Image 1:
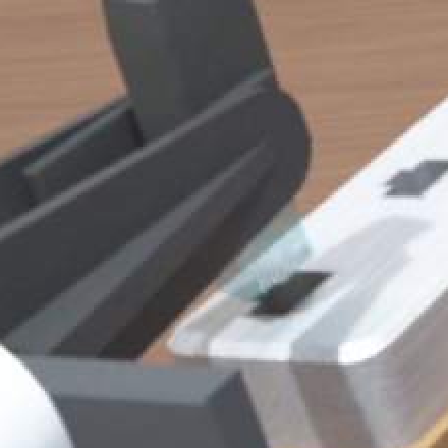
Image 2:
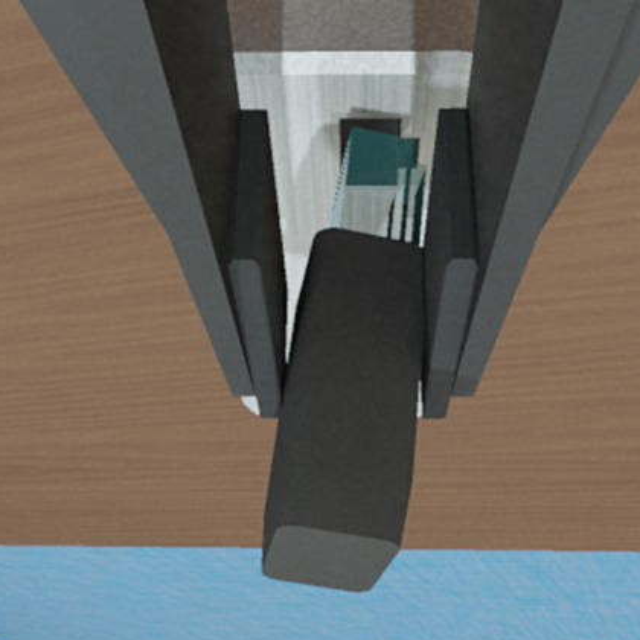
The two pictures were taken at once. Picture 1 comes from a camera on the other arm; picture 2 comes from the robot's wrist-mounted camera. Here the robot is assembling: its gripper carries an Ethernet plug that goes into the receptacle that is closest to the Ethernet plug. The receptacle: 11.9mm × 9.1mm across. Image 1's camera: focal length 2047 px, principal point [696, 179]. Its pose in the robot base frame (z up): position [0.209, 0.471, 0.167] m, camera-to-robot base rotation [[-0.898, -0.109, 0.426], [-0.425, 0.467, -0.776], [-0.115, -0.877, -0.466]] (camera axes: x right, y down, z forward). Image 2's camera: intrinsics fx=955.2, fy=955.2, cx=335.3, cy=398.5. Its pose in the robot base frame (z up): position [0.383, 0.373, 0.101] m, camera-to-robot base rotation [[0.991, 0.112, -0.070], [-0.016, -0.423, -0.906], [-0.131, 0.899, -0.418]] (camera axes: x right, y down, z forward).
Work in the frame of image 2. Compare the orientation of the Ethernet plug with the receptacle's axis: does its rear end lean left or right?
Left
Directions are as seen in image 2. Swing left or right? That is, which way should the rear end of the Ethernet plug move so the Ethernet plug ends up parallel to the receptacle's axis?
Right
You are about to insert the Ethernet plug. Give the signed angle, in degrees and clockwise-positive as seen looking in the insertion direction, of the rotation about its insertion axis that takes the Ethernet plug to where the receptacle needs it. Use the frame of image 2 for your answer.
-11°
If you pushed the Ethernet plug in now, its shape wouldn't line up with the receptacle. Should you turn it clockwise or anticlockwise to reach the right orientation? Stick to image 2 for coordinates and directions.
Turn it anticlockwise.
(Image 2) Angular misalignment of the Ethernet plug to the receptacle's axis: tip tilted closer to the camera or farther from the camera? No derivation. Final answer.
Farther
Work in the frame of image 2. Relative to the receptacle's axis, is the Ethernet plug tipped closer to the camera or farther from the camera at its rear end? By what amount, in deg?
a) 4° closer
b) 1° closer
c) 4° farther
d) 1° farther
a
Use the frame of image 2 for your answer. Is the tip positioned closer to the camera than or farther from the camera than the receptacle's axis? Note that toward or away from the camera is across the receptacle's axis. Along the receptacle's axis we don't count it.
Closer
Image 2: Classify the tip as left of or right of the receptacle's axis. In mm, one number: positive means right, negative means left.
0.3
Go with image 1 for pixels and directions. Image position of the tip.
[266, 275]
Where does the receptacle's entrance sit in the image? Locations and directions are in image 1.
[291, 293]
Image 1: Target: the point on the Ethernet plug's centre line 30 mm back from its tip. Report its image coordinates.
[201, 80]
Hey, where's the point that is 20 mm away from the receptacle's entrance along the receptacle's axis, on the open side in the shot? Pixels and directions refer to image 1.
[245, 163]
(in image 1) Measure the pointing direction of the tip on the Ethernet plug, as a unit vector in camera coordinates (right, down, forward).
[0.17, 0.85, 0.51]
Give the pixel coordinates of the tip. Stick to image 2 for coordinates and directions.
[372, 168]
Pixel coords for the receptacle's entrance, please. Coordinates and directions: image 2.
[369, 153]
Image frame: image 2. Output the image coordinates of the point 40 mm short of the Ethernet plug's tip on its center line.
[333, 505]
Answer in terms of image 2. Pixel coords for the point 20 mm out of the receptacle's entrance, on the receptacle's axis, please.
[371, 304]
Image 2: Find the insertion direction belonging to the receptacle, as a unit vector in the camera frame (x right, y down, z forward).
[0.01, -0.91, 0.42]
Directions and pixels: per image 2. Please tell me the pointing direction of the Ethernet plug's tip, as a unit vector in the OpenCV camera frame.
[0.11, -0.87, 0.48]
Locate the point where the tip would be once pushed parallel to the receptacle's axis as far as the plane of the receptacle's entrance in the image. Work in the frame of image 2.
[371, 135]
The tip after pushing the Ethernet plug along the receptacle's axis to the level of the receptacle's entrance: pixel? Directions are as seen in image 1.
[277, 305]
